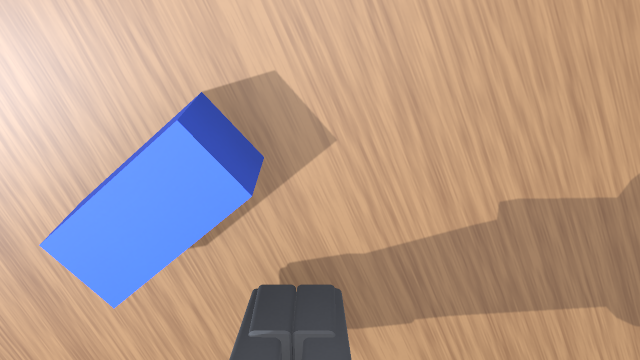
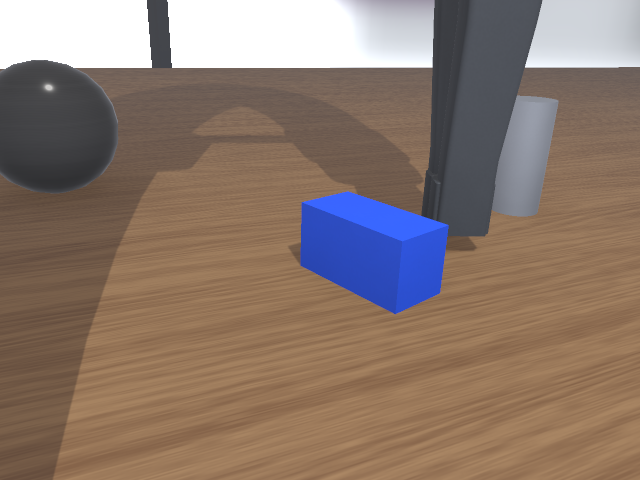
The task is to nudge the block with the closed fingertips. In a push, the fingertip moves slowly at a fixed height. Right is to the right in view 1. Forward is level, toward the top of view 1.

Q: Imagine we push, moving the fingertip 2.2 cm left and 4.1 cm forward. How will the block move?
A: It slides, and turns counterclockwise by about 40° (seen from above).

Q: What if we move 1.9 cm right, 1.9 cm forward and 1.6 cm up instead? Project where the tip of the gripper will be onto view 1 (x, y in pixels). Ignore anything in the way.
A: (374, 295)

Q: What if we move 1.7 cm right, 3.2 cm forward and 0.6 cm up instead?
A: (365, 227)
